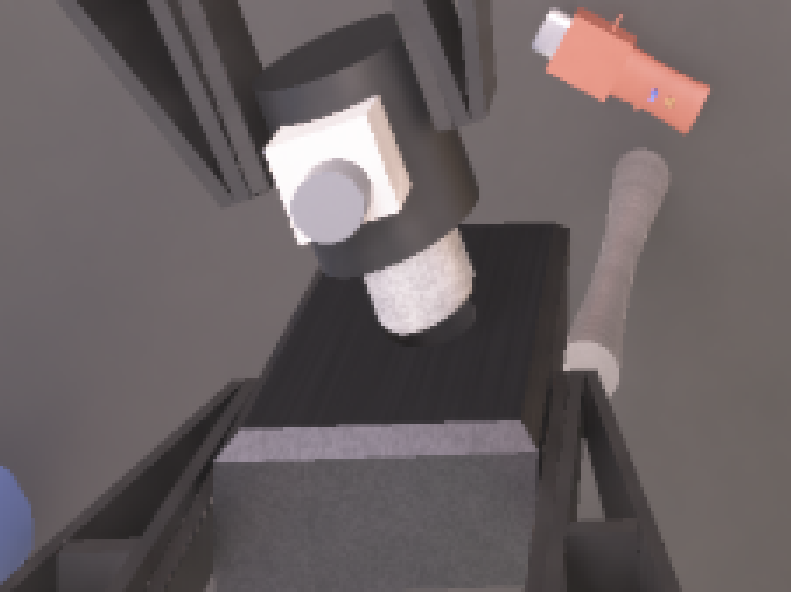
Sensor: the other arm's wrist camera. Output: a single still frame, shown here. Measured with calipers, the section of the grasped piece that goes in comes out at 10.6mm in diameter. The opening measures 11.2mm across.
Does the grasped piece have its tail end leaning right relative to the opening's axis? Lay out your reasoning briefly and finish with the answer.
Tip at (430, 303)
30 mm back along its center line: (338, 52)
If it were straight, that would be at (430, 36)
The difference has a component of 92.6 px left
At about 9.7 px/mm, that's 92.6 / 9.7 = 9.5 mm
Its tail end leans asin(9.5 / 30) = 18° that way, so its tip points right
=> no
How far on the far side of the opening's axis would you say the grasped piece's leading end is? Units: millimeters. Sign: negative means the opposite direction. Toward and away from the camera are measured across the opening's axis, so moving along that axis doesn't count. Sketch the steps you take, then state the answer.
Tip at (430, 303), opening at (430, 319)
Gap along the axis ≈ 10.7 mm
Pushed straight in, it lands at (430, 396)
Its miss has a component of 77.7 px towards the camera
Scale that way ≈ 5.26 px/mm
Offset = 77.7 / 5.26 = 14.8 mm
=> -14.8
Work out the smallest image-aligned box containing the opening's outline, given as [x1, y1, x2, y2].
[383, 292, 476, 347]
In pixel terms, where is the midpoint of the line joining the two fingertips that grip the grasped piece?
(364, 145)
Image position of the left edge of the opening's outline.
(383, 325)
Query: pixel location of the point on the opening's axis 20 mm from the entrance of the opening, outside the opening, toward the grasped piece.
(430, 161)
